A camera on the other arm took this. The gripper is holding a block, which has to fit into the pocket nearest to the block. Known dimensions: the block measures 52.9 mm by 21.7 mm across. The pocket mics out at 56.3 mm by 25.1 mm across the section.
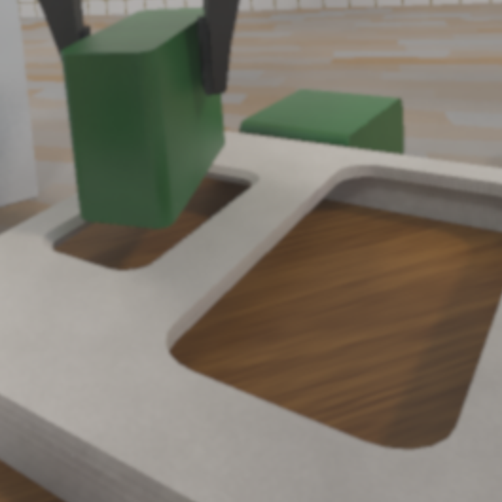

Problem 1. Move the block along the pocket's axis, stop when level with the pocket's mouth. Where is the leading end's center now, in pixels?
[162, 198]
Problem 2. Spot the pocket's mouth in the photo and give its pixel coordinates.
[158, 205]
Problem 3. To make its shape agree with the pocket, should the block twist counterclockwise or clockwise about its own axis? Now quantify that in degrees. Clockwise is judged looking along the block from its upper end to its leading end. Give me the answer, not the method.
Clockwise, 15 degrees
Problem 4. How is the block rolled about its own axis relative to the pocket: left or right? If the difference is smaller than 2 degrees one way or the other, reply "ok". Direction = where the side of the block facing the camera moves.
Right
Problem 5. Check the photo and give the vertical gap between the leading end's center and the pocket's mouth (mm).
5.9 mm
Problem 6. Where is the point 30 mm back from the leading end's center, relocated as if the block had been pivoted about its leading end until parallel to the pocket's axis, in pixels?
[150, 56]
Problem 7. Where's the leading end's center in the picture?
[160, 175]
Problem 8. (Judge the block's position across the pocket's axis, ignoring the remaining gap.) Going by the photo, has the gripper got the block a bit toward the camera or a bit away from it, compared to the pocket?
A bit away from the camera, 3.8 mm.
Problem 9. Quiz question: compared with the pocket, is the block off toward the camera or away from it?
Away from it
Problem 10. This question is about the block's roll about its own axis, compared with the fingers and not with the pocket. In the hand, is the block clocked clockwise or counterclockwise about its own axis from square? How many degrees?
Clockwise, 20 degrees
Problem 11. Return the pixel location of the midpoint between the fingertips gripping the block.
[149, 94]
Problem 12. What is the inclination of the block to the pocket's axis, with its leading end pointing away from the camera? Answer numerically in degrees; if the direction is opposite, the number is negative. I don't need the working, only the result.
2
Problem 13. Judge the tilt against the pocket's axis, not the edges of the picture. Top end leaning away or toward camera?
toward
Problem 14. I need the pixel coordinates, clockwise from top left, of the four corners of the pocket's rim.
[41, 241], [176, 160], [258, 175], [132, 270]
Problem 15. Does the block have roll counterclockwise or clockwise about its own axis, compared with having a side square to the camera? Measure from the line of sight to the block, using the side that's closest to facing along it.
Clockwise
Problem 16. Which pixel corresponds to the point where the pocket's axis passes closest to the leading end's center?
[156, 182]
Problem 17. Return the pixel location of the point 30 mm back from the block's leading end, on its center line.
[148, 57]
